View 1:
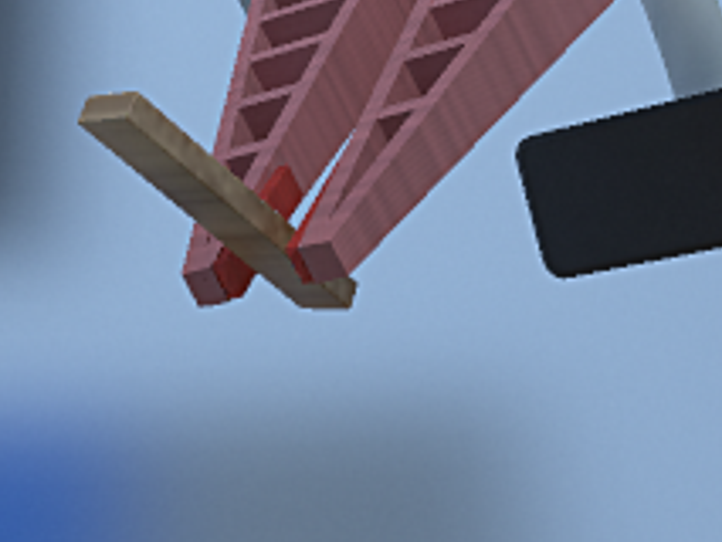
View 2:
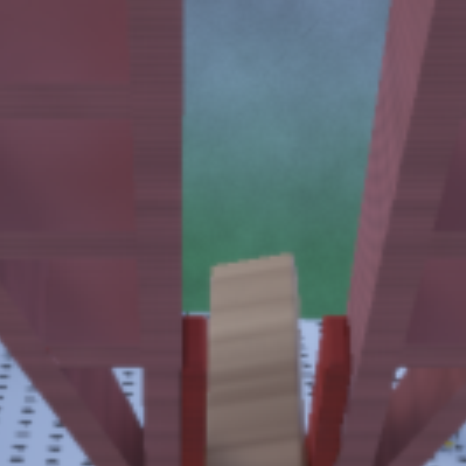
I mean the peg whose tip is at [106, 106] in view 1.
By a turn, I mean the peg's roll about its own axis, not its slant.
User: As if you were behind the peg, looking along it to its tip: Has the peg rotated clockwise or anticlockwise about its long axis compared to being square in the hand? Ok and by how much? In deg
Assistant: anticlockwise, 12°

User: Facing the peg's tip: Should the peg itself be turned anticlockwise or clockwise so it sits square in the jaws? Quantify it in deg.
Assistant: anticlockwise, 12°

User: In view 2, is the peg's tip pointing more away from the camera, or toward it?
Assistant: away

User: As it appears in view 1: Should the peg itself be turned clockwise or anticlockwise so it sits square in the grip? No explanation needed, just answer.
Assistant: anticlockwise
